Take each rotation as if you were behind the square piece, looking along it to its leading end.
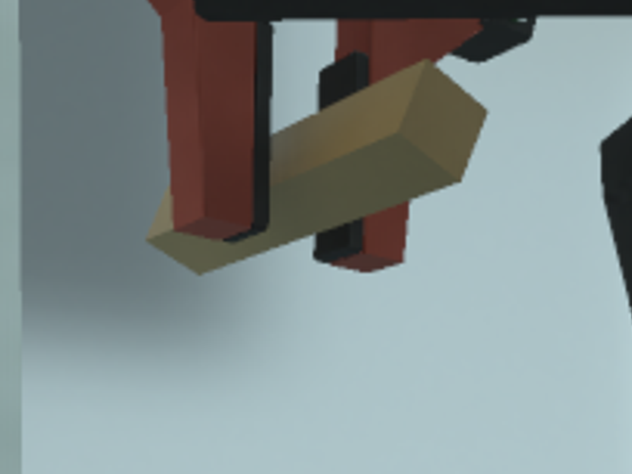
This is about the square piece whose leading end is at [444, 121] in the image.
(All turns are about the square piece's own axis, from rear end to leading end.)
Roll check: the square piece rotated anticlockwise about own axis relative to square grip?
yes
